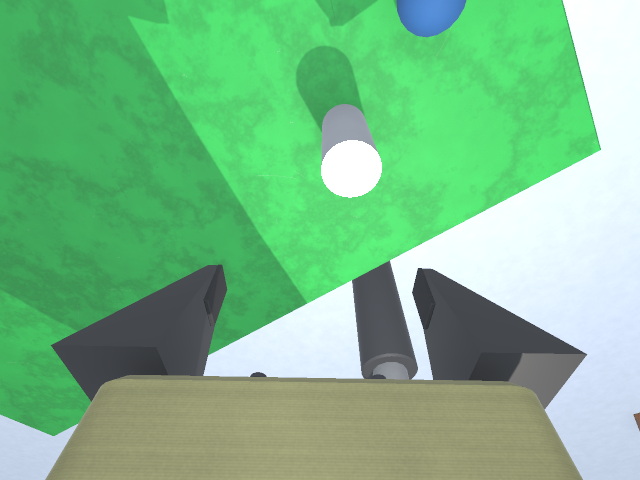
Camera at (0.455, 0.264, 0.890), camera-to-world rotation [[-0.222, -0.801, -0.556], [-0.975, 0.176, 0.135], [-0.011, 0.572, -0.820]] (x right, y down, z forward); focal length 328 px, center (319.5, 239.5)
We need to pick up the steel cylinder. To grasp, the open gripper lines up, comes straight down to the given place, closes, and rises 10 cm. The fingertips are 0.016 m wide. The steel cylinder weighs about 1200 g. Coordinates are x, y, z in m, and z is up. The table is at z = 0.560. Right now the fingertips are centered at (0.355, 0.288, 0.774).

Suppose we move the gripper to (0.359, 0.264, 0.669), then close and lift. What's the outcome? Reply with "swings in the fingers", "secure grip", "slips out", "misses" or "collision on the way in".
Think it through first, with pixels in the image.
Open fingertips: (291, 170) and (415, 172)
Their height above the table: 0.109 m
Way in: clear.
Between the pads: nothing. They close 0.003 m short of it.
Answer: misses
